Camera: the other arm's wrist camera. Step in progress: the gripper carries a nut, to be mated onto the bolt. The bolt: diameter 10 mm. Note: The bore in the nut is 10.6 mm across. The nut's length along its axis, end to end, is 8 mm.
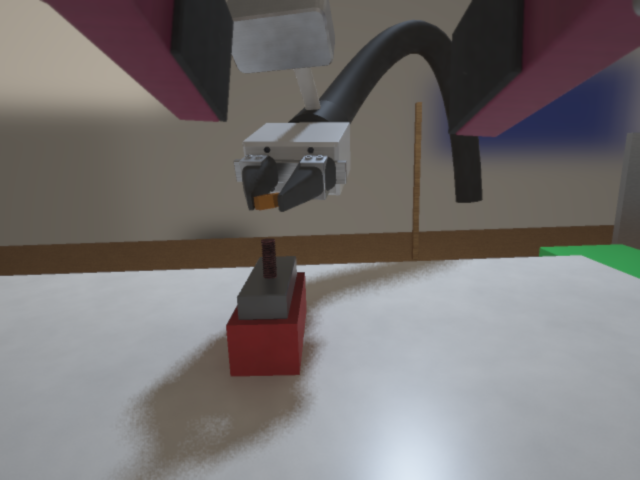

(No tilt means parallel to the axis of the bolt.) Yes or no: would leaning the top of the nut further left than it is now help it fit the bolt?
no
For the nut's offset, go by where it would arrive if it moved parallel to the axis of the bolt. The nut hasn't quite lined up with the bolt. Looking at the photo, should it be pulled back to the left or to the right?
It should be pulled back to the left.
